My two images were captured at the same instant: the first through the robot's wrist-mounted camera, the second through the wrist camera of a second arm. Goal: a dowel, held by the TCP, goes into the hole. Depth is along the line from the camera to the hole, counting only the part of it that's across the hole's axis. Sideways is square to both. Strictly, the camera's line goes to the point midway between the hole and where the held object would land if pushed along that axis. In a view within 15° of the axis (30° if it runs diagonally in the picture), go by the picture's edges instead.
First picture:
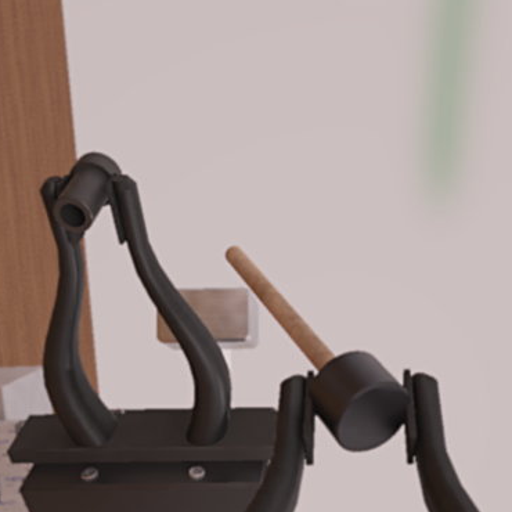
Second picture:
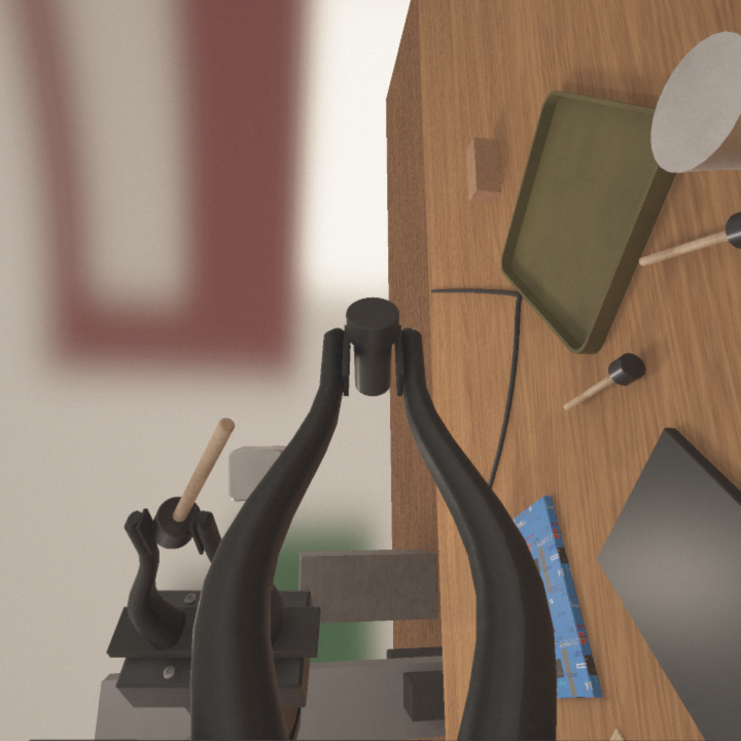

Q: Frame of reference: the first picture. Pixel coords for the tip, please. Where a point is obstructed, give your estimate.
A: (233, 253)
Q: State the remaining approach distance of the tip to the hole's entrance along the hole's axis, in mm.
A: 9 mm
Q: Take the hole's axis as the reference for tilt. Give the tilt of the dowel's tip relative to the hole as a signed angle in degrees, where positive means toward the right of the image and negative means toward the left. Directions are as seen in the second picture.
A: +27°
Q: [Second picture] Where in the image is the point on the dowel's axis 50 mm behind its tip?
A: (184, 506)
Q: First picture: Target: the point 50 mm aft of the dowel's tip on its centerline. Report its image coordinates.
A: (327, 364)
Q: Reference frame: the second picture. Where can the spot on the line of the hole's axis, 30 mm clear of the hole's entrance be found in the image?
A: (372, 452)
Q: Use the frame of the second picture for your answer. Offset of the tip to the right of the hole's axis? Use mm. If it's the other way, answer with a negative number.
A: -40
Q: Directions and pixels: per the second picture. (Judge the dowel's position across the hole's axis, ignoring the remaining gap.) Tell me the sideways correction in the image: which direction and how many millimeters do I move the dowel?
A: Right, 40 mm
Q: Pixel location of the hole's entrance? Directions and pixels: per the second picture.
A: (372, 384)
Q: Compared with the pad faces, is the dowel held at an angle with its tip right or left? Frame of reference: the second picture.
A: right
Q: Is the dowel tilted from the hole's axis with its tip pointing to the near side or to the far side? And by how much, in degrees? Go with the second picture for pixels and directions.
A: near side, 8°
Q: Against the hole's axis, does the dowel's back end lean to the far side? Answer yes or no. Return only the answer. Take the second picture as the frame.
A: yes
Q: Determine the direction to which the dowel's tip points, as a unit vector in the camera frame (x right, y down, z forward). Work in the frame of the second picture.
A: [0.47, -0.62, -0.63]
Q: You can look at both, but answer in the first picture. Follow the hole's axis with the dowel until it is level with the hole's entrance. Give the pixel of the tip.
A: (237, 236)
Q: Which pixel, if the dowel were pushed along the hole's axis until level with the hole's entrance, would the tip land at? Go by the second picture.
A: (220, 402)
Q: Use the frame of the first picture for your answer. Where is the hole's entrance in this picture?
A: (72, 215)
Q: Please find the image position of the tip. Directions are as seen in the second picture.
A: (227, 423)
